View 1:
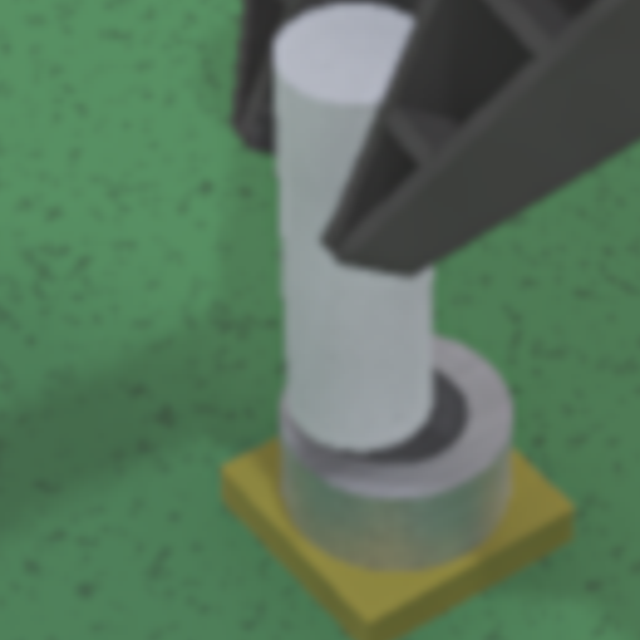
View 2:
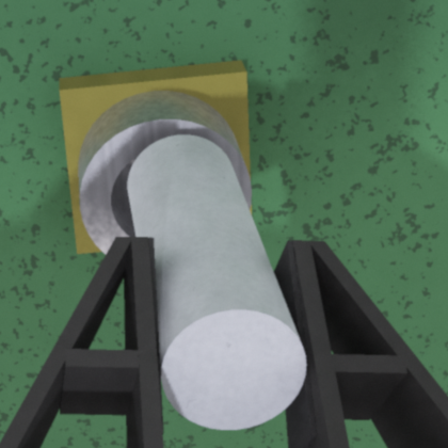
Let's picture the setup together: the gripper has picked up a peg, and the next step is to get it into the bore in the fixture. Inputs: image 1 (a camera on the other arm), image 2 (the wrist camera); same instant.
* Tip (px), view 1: [359, 399]
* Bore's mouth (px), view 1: [396, 412]
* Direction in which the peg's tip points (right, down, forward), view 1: [-0.02, 0.66, 0.75]
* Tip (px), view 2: [180, 183]
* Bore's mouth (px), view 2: [165, 199]
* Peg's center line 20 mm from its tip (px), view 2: [201, 255]
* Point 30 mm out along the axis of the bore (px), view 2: [188, 311]
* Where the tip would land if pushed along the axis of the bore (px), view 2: [179, 177]
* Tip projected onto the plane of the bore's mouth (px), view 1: [359, 412]
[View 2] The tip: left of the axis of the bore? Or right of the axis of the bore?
Right
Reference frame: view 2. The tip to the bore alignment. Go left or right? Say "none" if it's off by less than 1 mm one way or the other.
Left
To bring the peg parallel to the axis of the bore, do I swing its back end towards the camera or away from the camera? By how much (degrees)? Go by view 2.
Towards, 1.2°
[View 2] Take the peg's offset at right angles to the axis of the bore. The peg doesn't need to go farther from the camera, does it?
Yes, it does.
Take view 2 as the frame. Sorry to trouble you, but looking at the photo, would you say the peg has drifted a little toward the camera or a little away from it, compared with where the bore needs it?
toward
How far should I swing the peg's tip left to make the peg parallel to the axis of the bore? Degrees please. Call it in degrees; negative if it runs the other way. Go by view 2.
-1.0
